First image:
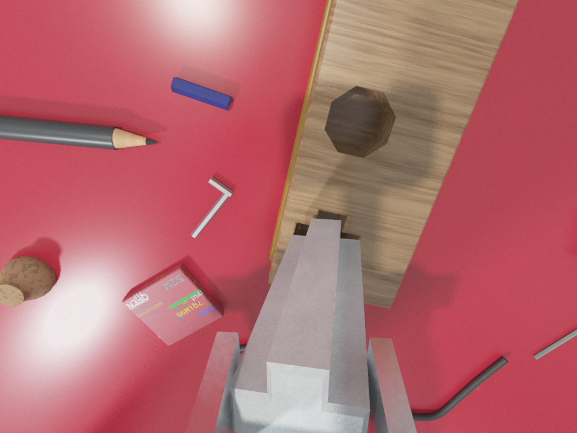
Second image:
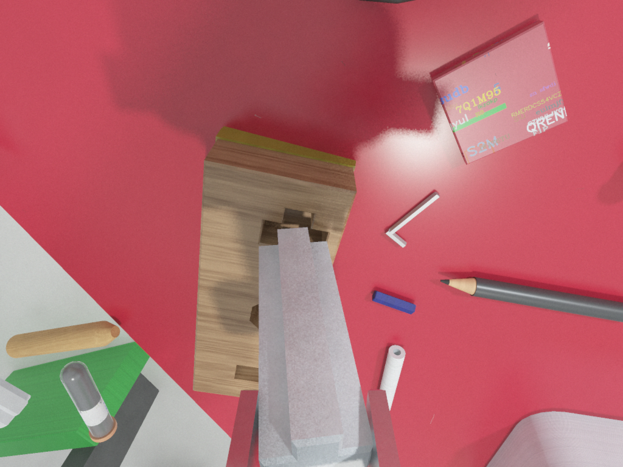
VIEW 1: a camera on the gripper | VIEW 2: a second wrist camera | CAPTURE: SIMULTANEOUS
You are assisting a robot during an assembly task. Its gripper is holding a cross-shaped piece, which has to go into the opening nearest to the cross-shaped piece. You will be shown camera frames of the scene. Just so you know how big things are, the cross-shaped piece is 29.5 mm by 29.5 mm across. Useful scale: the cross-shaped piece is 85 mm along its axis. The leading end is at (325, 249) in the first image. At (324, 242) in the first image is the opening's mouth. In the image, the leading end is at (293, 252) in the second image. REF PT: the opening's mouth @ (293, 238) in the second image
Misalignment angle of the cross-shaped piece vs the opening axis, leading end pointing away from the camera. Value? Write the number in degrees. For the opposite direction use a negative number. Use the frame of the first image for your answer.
4
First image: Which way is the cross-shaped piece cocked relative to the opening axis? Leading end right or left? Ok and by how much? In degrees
Right, 7°
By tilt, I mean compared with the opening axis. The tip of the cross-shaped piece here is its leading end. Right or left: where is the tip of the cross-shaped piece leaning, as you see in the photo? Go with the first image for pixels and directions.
right
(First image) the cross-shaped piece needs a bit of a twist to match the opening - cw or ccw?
cw
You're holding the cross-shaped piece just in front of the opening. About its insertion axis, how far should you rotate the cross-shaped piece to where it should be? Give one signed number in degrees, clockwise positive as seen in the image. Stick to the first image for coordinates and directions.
+12°
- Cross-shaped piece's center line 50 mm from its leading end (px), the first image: (313, 319)
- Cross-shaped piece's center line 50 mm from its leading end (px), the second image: (304, 350)
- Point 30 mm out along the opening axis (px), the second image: (288, 283)
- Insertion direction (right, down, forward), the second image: [0.02, -0.57, 0.82]
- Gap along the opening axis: 9.1 mm
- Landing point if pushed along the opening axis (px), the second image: (294, 240)
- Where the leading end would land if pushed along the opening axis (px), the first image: (323, 239)
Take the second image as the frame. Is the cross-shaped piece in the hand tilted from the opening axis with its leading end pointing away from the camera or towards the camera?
Towards
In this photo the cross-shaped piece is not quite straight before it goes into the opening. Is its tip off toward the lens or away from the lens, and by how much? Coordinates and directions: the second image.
Toward the lens, 2°
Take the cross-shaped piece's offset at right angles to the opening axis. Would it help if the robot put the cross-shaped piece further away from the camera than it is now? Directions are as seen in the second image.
No
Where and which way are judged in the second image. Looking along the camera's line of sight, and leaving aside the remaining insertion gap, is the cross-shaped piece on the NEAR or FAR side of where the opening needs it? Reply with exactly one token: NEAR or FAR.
FAR
